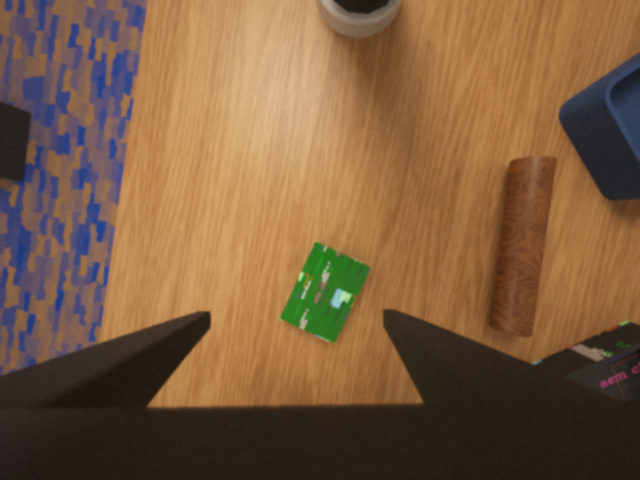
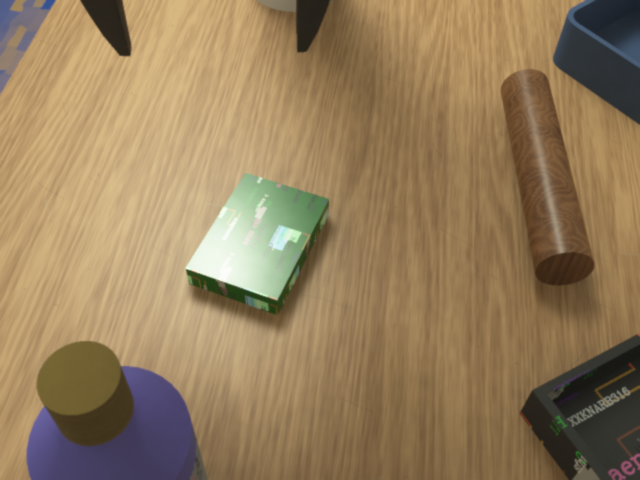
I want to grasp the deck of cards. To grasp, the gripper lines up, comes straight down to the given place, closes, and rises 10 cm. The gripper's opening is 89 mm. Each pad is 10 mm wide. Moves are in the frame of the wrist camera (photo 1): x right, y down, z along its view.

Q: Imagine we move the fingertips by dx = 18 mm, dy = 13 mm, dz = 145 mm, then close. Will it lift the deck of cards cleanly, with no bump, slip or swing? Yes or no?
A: Yes
